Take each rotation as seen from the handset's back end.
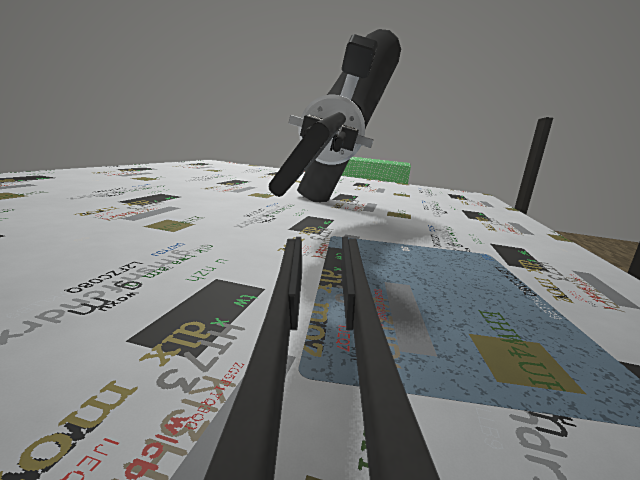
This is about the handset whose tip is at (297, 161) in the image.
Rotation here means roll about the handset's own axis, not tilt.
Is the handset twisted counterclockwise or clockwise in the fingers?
counterclockwise
